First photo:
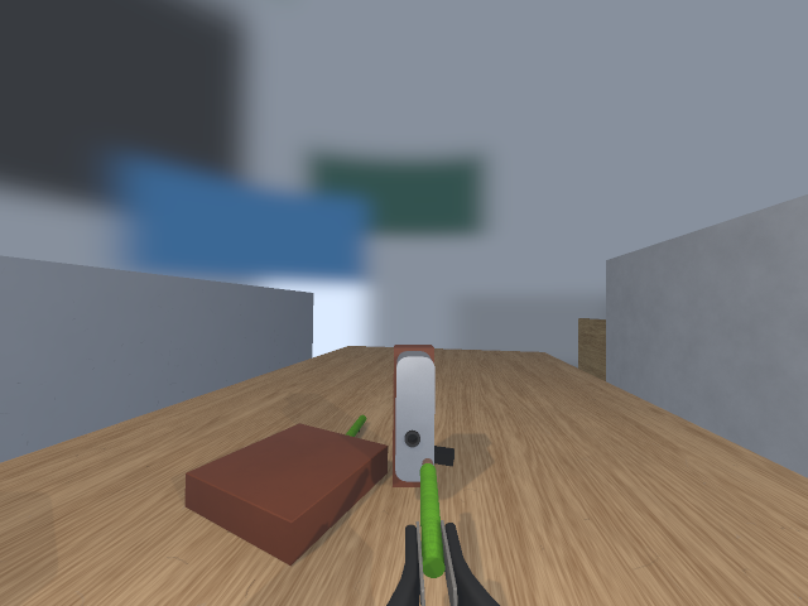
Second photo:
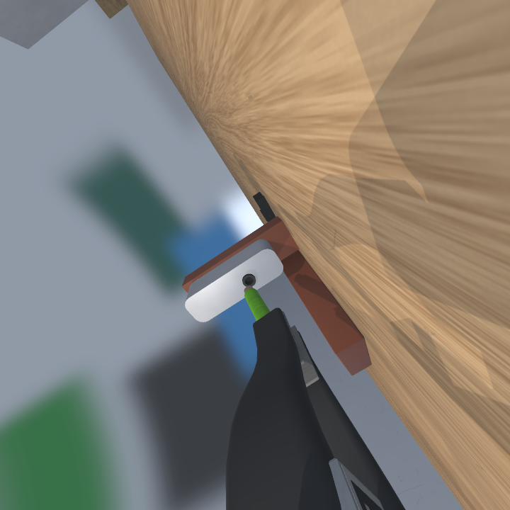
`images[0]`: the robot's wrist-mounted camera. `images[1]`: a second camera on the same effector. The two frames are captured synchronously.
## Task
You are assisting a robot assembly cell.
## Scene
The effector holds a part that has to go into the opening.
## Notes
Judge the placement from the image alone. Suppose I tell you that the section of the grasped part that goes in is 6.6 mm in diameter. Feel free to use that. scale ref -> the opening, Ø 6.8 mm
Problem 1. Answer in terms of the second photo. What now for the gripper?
Swing the part's tail end 8° left, pivoting on its tip. Shift the part 1.7 mm right and 7.6 mm away from the camera. Then guide it straight in.
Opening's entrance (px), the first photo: (412, 439)
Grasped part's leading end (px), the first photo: (427, 463)
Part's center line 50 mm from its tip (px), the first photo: (431, 541)
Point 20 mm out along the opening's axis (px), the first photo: (413, 454)
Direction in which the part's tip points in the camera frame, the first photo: [0.04, -0.12, 0.99]
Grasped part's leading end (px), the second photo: (248, 290)
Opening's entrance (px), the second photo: (249, 281)
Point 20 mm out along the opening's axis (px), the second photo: (252, 293)
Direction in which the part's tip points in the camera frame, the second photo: [-0.26, -0.29, 0.92]
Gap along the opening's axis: 28.2 mm
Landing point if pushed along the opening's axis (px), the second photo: (245, 273)
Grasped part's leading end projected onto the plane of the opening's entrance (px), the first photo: (424, 441)
